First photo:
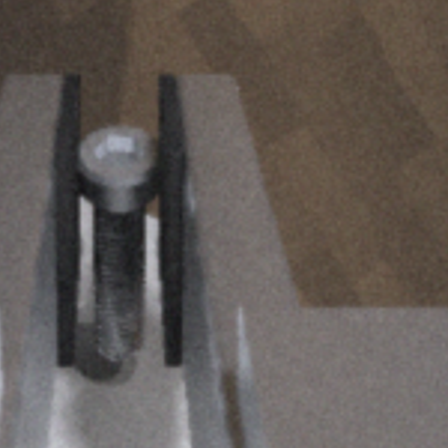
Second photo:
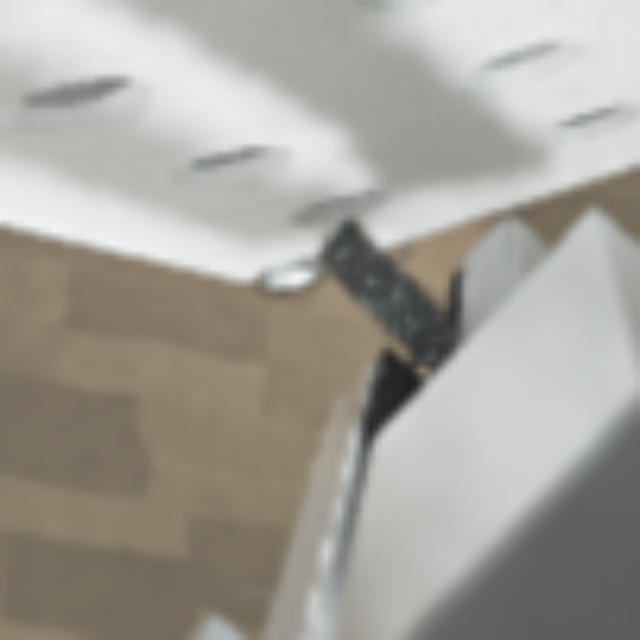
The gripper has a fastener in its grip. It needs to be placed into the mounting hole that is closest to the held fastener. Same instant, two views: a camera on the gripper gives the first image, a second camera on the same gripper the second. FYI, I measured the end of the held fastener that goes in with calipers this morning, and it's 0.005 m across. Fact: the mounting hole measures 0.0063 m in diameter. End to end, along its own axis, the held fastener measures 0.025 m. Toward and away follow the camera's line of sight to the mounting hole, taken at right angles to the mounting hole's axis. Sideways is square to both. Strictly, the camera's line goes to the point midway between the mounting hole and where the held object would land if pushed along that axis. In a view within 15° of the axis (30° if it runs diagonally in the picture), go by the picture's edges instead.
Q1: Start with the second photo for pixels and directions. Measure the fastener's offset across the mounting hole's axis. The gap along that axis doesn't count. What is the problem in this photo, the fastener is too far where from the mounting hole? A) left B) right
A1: A
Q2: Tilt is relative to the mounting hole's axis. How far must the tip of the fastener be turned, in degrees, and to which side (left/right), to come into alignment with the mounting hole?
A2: 29 degrees, right
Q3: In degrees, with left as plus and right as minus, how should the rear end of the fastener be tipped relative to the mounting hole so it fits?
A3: +29°
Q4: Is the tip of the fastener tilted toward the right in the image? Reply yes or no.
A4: no
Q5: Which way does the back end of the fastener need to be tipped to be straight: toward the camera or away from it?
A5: The back end needs to be tipped away from the camera.
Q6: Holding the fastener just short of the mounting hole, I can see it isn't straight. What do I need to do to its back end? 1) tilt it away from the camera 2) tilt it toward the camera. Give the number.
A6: 1
